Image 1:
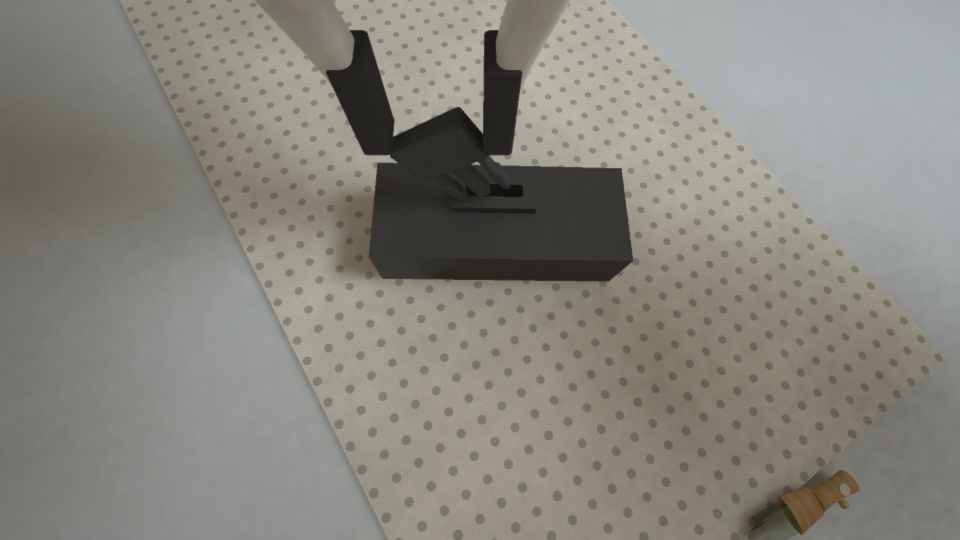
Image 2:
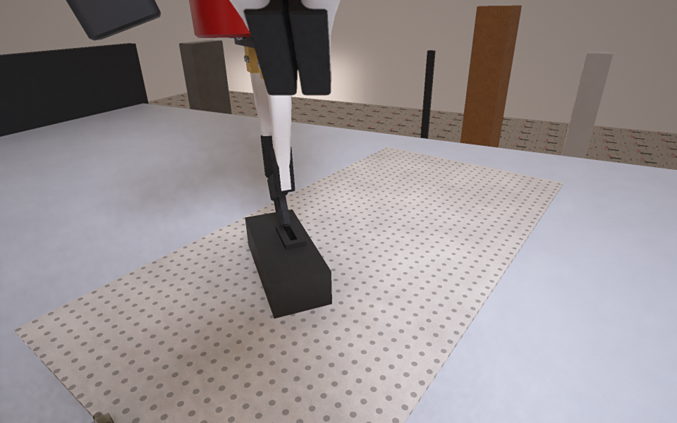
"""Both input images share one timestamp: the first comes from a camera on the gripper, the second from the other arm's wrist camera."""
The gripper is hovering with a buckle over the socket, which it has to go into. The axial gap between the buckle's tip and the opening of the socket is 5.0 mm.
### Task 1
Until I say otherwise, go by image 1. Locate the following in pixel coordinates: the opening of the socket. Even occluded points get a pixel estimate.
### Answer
(494, 190)
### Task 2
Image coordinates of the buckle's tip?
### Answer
(485, 190)
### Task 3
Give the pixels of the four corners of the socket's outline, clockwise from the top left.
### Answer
(465, 183), (522, 184), (523, 197), (465, 195)
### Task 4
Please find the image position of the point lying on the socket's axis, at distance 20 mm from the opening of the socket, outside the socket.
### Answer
(499, 157)
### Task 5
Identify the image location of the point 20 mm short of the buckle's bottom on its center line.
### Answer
(453, 160)
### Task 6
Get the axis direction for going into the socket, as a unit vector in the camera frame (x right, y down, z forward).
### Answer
[-0.04, 0.32, 0.95]
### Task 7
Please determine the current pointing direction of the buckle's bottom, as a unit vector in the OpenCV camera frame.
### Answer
[0.49, 0.28, 0.83]
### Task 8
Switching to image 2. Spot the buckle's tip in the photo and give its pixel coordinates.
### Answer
(284, 225)
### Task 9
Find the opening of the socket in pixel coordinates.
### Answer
(290, 232)
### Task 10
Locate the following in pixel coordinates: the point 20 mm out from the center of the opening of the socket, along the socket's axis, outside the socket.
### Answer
(288, 206)
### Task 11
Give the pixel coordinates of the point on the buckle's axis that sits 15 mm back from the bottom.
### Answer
(280, 203)
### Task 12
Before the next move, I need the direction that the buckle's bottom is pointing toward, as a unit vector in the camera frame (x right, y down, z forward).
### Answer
[0.19, 0.98, -0.06]
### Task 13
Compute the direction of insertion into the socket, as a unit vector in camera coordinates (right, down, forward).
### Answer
[0.01, 0.89, 0.45]
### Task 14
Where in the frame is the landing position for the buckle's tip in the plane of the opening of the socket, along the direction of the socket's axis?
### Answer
(284, 231)
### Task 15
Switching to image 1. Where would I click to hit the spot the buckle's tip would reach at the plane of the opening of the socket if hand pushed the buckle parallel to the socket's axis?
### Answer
(484, 197)
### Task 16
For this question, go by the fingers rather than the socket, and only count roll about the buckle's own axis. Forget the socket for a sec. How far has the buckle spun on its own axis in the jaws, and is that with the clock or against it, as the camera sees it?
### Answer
4 degrees against the clock
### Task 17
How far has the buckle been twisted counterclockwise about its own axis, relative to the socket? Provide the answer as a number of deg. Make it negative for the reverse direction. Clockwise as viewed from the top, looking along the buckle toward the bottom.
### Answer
+4
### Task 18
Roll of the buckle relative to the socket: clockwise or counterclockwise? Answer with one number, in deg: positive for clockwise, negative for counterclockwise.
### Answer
-4
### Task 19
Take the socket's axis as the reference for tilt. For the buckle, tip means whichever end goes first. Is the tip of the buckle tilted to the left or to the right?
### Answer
The tip is tilted to the right.
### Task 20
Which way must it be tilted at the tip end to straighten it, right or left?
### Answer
left
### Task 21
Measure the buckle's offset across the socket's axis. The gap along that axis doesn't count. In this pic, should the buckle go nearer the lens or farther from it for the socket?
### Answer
Farther
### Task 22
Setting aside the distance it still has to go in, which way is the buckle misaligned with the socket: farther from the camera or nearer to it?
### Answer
Nearer
